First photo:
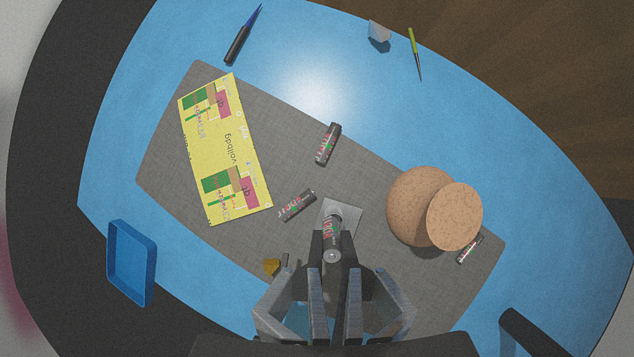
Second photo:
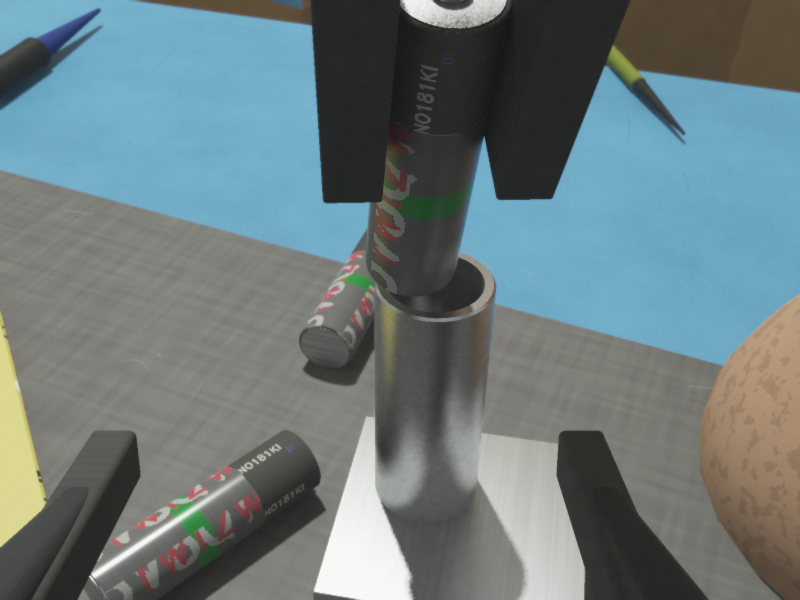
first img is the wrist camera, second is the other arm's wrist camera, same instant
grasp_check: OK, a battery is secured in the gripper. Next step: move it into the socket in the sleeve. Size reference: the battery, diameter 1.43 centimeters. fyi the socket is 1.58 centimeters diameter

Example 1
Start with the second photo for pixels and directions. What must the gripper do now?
Tilt the battery's tail end 4° left and 17° to the far side, pivoting on its tip. Move the battery 4.0 mm right. Then push it straight in.
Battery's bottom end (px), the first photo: [330, 222]
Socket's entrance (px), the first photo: [334, 222]
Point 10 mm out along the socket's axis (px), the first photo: [334, 224]
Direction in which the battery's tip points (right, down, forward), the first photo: [0.03, -0.30, 0.95]
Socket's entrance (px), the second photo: [435, 281]
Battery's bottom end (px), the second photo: [410, 260]
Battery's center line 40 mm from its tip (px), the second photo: [439, 60]
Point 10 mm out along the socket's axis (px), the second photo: [438, 228]
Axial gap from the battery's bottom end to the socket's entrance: 3.9 mm
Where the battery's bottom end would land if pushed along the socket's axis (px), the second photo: [410, 280]
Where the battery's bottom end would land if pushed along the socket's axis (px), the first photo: [330, 221]
